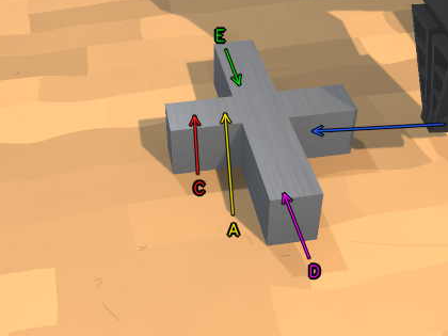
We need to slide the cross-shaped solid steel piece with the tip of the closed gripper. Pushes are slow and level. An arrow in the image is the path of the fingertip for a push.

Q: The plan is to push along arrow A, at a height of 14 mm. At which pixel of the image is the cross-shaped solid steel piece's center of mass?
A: [258, 128]

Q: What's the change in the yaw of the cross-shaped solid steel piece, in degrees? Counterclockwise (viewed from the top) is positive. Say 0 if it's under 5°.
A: -19
